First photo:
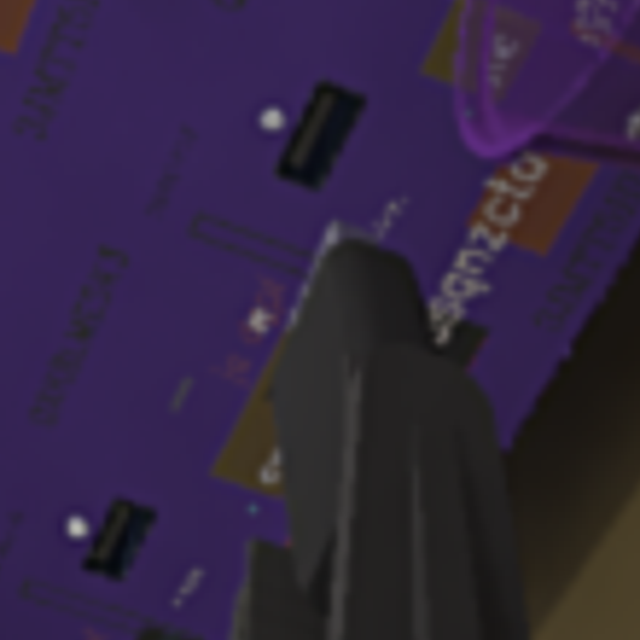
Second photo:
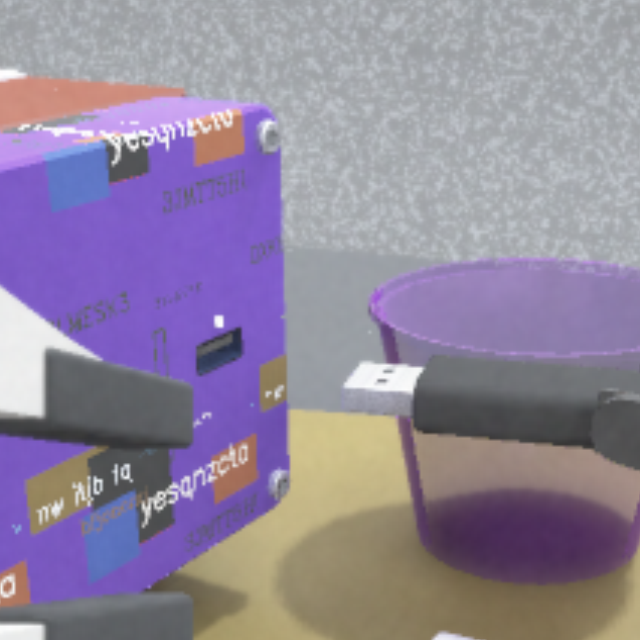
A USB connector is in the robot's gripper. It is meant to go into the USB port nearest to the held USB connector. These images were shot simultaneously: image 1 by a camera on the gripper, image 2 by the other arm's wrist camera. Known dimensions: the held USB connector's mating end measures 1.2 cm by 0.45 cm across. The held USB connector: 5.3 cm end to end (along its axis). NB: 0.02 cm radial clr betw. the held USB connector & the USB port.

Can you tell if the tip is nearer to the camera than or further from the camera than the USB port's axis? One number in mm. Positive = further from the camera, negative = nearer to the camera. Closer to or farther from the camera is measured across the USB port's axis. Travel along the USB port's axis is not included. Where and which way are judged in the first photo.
-0.7
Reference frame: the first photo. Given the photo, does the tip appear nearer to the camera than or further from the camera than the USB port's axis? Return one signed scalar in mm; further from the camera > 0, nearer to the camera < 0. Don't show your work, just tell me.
-0.7
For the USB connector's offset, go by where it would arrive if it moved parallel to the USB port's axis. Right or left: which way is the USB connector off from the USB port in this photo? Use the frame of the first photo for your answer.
It's off to the right.
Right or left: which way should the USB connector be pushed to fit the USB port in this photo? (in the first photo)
It should be pushed to the left.
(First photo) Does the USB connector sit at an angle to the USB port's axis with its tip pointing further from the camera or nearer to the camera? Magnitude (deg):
further, 16 degrees
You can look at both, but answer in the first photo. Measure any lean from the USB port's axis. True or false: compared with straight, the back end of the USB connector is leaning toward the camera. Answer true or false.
true
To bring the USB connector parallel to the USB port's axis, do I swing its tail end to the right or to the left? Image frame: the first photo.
left
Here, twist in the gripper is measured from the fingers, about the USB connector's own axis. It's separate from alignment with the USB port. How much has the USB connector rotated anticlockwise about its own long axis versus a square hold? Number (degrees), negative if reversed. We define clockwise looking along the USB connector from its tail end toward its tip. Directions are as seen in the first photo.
0
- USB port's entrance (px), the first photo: (319, 136)
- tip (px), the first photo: (331, 282)
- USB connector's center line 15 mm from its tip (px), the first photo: (344, 341)
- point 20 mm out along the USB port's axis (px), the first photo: (308, 248)
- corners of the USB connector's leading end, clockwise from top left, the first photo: (333, 218), (377, 234), (329, 345), (285, 330)
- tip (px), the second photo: (351, 386)
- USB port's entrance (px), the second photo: (219, 351)
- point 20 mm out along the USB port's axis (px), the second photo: (315, 370)
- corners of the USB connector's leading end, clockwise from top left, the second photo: (360, 361), (360, 386), (342, 411), (342, 385)
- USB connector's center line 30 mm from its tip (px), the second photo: (533, 402)
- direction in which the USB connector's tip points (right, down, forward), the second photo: [-0.96, -0.11, 0.24]
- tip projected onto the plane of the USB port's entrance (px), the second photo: (225, 360)
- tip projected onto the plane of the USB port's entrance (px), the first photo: (343, 132)
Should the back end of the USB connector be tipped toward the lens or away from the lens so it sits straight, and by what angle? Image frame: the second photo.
Toward the lens, 16°
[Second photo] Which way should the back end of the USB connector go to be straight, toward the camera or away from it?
Toward the camera, by 16°.
